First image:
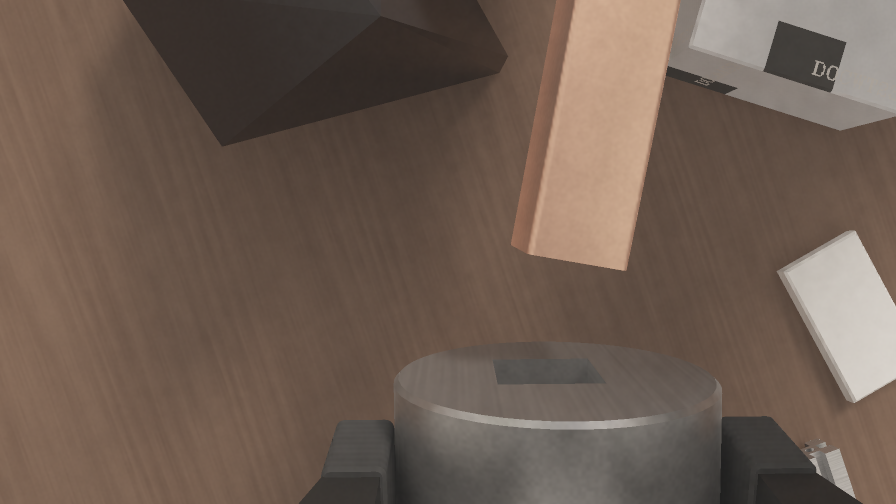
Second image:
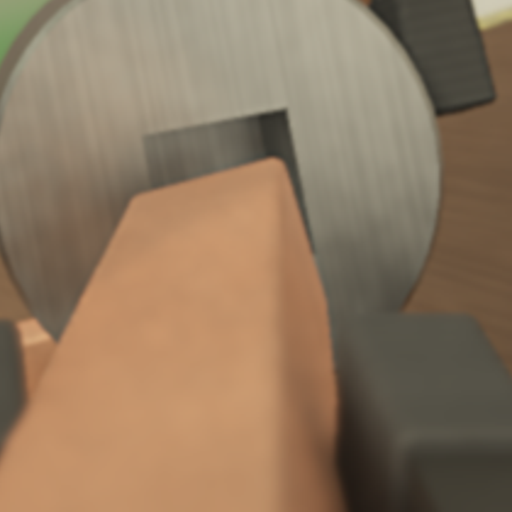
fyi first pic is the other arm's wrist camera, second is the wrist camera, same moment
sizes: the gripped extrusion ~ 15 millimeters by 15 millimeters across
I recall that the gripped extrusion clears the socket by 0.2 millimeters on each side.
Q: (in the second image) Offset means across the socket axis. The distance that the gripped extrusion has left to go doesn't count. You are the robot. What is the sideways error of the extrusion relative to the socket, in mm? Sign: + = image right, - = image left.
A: -2.8 mm
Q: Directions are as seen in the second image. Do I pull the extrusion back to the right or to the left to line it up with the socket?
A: right
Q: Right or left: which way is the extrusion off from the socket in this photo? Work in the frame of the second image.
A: It's off to the left.
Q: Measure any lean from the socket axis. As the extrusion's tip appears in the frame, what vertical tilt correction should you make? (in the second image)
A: Tip tilted down
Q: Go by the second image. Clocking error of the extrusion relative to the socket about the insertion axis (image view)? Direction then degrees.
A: CCW 6 deg
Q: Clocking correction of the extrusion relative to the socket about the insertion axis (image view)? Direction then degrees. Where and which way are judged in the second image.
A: CW 6 deg
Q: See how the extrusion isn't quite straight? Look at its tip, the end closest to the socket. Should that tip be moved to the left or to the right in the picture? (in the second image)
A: Left
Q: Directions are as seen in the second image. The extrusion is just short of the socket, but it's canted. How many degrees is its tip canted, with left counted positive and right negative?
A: -11°
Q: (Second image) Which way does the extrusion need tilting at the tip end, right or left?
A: Left
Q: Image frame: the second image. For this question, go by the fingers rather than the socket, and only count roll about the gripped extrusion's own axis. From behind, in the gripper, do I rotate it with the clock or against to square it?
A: with
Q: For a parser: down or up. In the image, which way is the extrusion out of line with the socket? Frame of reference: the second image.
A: down
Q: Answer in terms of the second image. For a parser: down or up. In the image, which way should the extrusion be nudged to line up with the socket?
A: up
